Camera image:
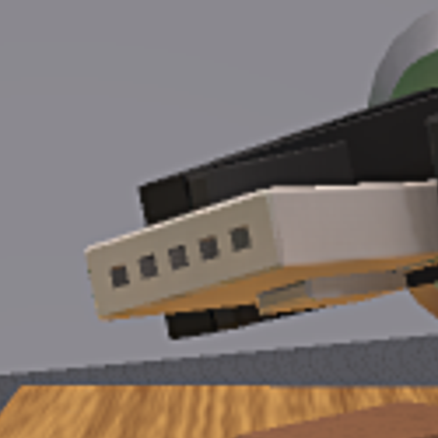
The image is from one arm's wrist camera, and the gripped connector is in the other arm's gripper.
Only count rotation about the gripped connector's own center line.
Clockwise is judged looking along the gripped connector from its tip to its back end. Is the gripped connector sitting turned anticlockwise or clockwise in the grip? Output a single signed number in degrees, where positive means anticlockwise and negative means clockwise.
4

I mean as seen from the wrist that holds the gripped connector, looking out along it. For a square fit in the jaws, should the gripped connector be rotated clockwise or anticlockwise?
Anticlockwise

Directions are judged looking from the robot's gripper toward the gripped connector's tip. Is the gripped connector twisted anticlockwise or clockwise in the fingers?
Clockwise

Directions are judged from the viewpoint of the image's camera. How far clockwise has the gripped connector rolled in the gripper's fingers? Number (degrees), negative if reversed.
-4
